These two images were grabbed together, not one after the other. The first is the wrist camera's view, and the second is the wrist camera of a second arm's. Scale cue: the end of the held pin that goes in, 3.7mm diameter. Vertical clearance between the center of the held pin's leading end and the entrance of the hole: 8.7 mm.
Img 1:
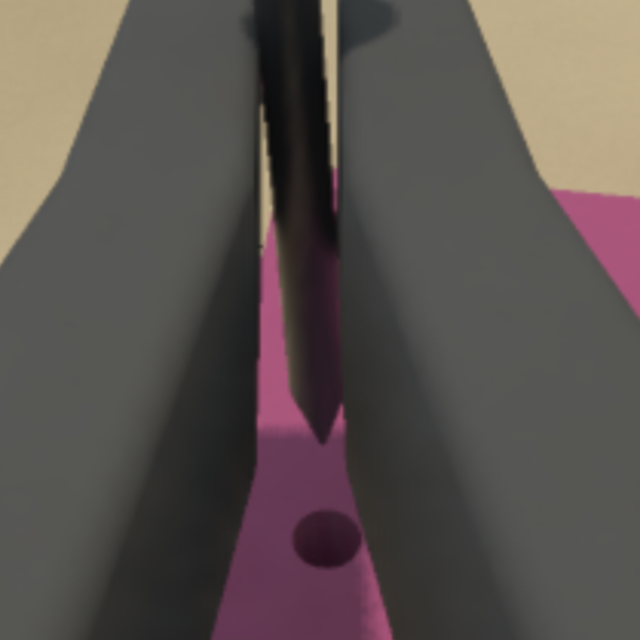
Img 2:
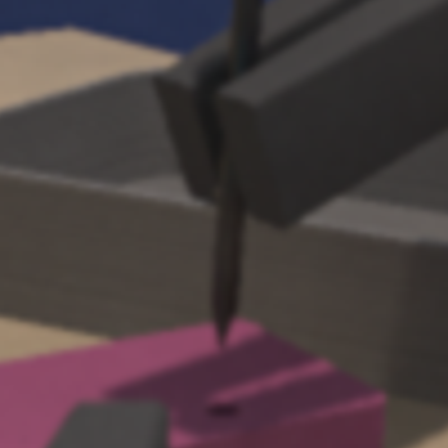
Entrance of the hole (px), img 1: x=326, y=538
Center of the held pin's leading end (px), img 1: x=322, y=441
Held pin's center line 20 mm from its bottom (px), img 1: x=305, y=225
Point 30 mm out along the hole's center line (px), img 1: x=328, y=212
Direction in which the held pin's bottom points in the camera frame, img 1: [0.05, 0.80, 0.59]
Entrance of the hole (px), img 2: x=223, y=410
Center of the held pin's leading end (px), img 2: x=221, y=346
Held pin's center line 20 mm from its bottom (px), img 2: x=233, y=192
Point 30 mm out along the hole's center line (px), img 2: x=228, y=180
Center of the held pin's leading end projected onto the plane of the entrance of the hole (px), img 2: x=219, y=412
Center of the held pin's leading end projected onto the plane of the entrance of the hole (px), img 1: x=322, y=528
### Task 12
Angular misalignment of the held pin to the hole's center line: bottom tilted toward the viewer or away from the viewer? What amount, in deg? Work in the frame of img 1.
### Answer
Away, 1 deg
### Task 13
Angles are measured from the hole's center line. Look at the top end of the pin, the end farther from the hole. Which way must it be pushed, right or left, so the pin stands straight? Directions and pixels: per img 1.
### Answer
Right
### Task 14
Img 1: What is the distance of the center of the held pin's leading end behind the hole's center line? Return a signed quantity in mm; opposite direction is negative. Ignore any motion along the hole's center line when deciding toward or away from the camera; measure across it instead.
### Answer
0.8
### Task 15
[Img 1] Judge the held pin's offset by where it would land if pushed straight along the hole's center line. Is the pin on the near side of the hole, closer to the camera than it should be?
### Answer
No
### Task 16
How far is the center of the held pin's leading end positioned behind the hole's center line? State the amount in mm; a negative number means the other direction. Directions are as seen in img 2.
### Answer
-0.7
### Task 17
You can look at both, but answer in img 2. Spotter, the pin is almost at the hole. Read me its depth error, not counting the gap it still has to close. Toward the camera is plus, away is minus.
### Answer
+0.7 mm
